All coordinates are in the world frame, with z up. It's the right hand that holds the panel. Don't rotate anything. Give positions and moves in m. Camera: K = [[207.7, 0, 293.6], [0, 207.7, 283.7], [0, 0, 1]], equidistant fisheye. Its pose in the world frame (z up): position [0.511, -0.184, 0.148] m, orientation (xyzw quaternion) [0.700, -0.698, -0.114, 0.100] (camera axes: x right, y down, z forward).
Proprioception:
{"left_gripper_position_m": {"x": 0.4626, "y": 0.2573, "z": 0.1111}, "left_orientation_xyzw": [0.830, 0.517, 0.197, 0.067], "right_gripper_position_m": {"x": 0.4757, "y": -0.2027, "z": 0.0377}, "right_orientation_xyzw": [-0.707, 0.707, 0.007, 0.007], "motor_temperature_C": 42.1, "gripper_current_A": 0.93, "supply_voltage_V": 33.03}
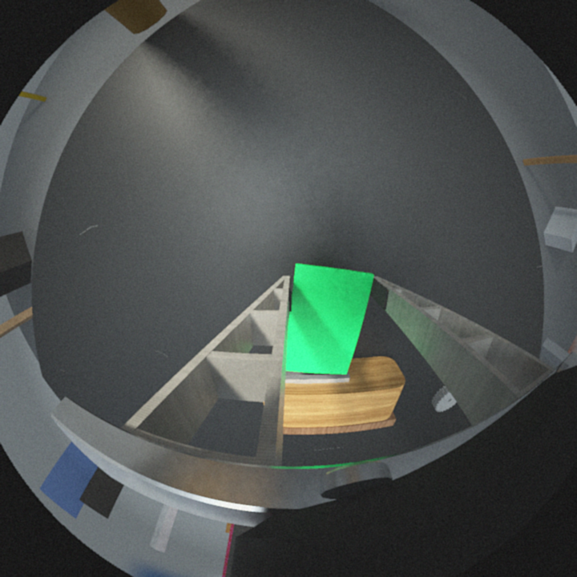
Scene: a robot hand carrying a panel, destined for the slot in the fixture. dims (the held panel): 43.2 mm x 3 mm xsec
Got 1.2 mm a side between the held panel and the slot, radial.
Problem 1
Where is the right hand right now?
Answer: {"x": 0.4757, "y": -0.2027, "z": 0.0377}
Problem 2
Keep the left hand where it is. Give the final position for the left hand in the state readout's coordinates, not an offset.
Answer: {"x": 0.4626, "y": 0.2573, "z": 0.1111}
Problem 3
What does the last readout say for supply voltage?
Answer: 33.03 V
